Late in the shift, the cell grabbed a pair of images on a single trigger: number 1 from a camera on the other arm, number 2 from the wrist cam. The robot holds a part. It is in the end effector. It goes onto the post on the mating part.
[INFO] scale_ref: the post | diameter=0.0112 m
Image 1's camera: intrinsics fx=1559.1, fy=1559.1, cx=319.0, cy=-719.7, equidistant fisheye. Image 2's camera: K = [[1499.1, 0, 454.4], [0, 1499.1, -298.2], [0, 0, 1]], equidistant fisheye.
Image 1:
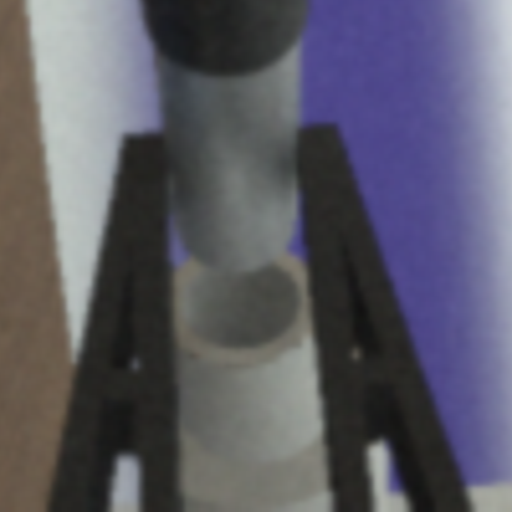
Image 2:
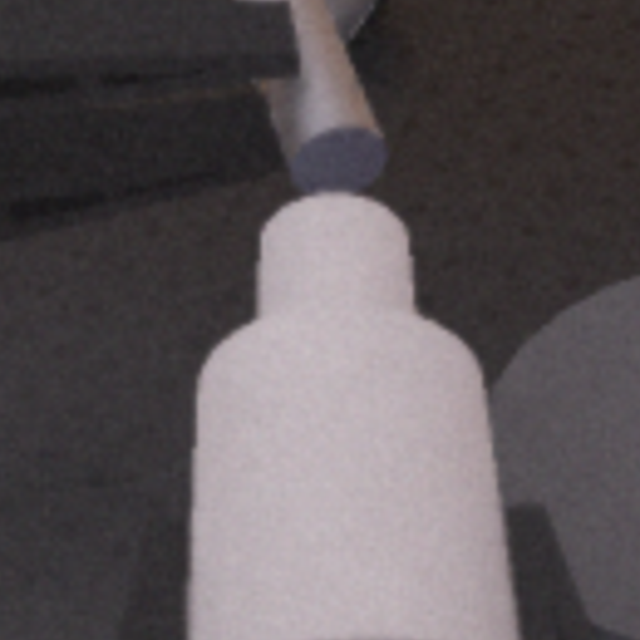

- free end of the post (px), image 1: (234, 219)
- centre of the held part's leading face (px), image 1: (241, 301)
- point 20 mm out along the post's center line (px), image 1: (238, 293)
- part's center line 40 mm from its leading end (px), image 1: (265, 477)
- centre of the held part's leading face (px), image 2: (334, 245)
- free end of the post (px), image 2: (339, 162)
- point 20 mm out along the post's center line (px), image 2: (388, 287)
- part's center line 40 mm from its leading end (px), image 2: (348, 554)
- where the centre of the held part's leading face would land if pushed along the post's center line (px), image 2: (306, 169)
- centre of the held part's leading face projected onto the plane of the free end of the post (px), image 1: (238, 255)
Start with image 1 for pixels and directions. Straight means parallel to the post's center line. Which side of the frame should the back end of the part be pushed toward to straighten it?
Left
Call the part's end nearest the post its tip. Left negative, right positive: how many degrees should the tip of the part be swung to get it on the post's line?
3°
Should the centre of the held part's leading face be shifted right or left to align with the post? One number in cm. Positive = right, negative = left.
0.0
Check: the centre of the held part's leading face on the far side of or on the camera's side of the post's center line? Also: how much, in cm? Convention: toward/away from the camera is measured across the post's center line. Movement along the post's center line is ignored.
camera's side, 0.4 cm
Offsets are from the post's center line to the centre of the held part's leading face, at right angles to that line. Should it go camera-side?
No.
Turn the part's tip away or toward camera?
toward
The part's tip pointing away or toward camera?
away
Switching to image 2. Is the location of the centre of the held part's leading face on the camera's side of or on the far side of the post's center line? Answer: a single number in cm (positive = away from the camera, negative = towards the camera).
-0.1
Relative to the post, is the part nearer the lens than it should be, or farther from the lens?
Nearer
